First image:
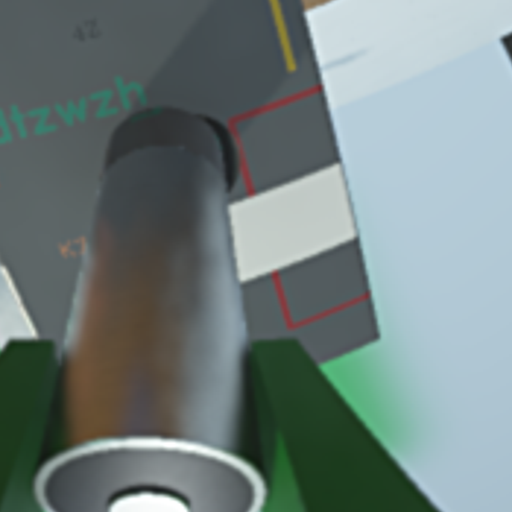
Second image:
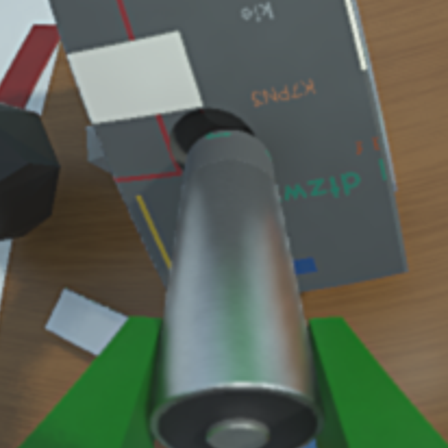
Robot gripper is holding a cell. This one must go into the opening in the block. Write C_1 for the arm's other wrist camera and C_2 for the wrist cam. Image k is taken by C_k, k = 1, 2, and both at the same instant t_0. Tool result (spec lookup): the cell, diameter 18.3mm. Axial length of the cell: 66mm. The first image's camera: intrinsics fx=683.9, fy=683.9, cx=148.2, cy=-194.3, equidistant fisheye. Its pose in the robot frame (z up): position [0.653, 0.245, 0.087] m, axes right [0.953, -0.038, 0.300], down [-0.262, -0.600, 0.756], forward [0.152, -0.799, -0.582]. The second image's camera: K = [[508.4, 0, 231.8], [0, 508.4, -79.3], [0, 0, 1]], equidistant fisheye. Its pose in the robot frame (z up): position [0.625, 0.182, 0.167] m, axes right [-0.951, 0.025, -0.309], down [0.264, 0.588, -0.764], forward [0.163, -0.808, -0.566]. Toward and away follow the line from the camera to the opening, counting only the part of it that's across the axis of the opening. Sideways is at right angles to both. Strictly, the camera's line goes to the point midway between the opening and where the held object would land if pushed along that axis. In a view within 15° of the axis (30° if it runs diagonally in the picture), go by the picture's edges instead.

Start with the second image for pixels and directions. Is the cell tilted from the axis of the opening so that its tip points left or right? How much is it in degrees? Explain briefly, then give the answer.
Tip at x=228, y=167
50 mm back along its center line: x=234, y=339
If it were straight, that would be at x=170, y=352
The difference has a component of 53.6 px right
At about 7.81 px/mm, that's 53.6 / 7.81 = 6.9 mm
Its rear end leans asin(6.9 / 50) = 8° that way, so its tip points left
Answer: 8 degrees left

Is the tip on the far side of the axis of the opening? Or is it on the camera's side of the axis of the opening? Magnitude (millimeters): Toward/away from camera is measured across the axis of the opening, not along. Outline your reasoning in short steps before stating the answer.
The second image: tip at x=228, y=167, opening at x=213, y=147
The first image: tip at x=163, y=156, opening at x=184, y=166
Let g be the gap along the axis, d the offset away from the second image's camera, and s the offset to the right in the second image
s ≈ 4.5 mm
In the second image it looks 3.0 mm out along the axis: 0.53 g + 0.85 d - 0.03 s = 3.0
In the first image it looks -2.8 mm out along the axis: 0.45 g - 0.71 d - 0.55 s = -2.8
Solving: g = 2.6 mm, d = 2.1 mm
Answer: 2.1 mm to the far side

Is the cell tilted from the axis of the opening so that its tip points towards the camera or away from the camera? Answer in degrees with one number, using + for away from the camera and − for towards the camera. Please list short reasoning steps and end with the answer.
If it were straight, the cell would be seen about 34° from end-on
It's seen about 28° from end-on
Its rear end leans 34 - 28 = 6° towards the camera, so its tip points away from the camera
Answer: 6

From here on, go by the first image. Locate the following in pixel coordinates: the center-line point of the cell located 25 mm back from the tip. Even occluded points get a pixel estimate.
x=160, y=244

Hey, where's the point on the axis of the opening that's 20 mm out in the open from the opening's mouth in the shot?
x=209, y=222

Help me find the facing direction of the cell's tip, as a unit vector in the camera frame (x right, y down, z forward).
[0.04, 0.02, 1.00]

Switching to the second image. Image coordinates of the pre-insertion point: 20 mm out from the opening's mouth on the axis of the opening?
x=193, y=200

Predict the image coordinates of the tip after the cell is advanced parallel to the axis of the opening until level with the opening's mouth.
x=230, y=161

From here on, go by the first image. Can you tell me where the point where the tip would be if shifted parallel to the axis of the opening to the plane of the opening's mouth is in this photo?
x=161, y=150

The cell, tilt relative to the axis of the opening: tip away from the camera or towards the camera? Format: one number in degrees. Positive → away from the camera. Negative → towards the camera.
-1

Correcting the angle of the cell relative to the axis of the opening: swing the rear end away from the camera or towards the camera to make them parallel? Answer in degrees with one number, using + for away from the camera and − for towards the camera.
-1
